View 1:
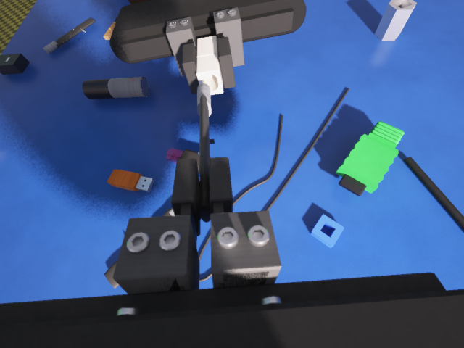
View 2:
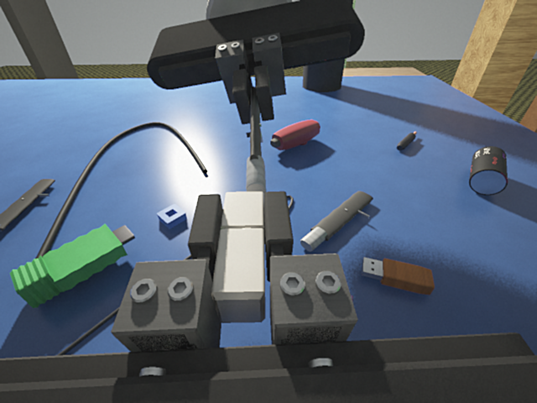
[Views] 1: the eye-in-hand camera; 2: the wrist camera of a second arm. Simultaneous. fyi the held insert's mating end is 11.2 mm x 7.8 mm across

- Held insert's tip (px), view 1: [204, 91]
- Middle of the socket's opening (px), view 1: [210, 83]
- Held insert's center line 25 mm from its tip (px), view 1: [204, 118]
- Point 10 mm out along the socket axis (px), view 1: [210, 94]
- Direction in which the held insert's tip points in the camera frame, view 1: [-0.07, -0.80, 0.60]
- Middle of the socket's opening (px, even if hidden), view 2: [245, 208]
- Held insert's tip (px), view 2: [256, 193]
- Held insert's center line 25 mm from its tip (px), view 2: [255, 155]
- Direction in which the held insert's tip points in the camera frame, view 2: [0.03, 0.73, -0.68]
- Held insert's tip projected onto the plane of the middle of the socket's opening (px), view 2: [256, 206]
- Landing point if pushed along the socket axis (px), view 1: [203, 83]
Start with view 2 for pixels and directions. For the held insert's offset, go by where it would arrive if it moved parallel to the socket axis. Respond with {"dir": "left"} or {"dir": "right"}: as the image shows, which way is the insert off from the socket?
{"dir": "right"}
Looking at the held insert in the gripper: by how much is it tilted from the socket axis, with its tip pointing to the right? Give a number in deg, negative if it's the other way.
1
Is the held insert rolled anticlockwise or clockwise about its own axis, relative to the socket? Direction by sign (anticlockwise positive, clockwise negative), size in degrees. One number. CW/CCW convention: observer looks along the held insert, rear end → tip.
-9
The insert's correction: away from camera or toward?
Away from the camera.
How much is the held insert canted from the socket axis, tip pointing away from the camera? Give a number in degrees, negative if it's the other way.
4
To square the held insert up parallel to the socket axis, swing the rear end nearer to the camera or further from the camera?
Further
